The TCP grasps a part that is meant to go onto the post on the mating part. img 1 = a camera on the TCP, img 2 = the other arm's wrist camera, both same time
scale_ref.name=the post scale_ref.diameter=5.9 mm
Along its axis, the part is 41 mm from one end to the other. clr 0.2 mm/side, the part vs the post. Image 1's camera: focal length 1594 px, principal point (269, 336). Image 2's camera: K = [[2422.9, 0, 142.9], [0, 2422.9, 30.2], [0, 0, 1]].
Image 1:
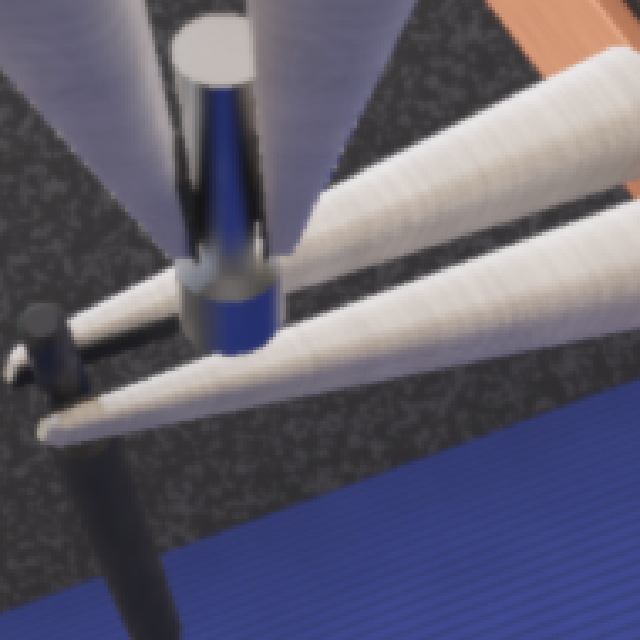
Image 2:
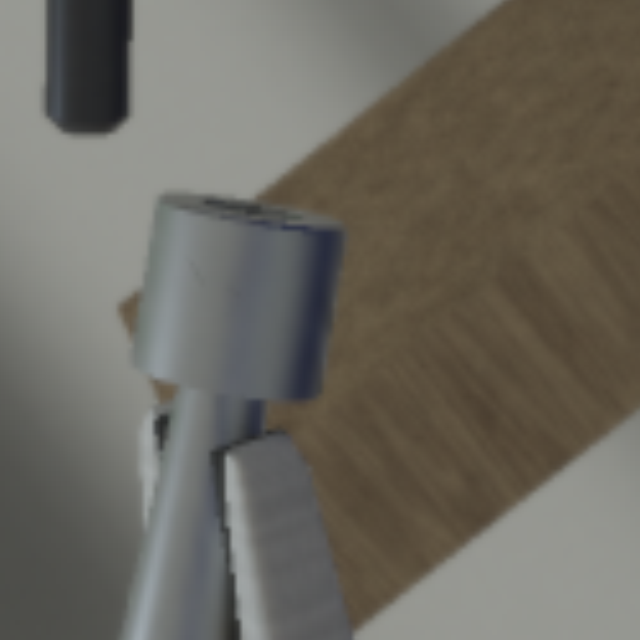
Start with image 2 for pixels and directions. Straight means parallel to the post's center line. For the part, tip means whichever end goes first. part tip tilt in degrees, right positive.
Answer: 8.2
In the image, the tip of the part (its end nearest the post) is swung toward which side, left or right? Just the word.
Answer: right
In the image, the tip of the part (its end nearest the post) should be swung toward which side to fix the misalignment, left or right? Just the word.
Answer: left
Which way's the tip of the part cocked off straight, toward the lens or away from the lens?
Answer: Away
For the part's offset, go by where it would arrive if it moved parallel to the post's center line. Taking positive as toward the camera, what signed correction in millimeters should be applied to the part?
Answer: -18.7 mm
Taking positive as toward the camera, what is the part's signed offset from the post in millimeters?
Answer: +18.7 mm
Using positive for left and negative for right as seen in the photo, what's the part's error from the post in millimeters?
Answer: -10.7 mm
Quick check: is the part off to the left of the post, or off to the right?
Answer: It's off to the right.
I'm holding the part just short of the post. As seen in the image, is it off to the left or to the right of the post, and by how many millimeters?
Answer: To the right, 10.7 mm
